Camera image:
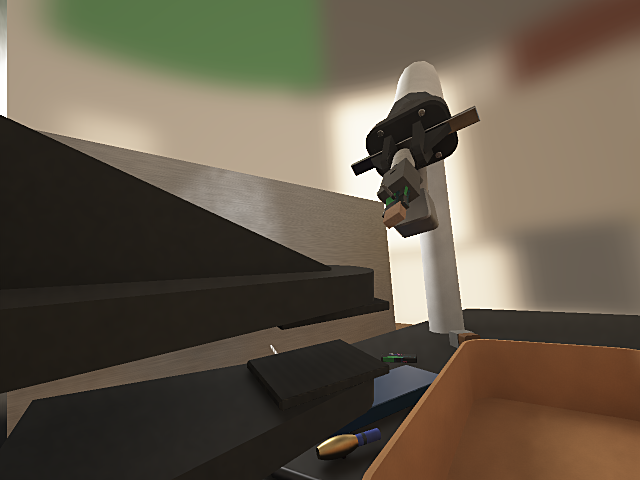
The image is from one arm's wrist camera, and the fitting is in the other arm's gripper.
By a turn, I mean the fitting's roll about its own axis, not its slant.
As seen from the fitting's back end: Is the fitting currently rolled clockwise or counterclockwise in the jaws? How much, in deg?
15 degrees clockwise

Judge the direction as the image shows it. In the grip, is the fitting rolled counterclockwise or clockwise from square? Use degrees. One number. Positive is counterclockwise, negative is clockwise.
15

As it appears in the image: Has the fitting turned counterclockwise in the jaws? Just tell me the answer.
yes
